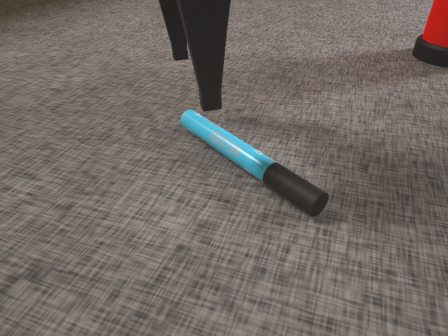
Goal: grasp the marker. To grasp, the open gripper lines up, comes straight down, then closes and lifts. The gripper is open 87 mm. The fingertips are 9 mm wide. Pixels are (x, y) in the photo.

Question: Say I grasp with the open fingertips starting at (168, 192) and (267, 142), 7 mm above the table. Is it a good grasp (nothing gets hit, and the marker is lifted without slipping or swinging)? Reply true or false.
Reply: true
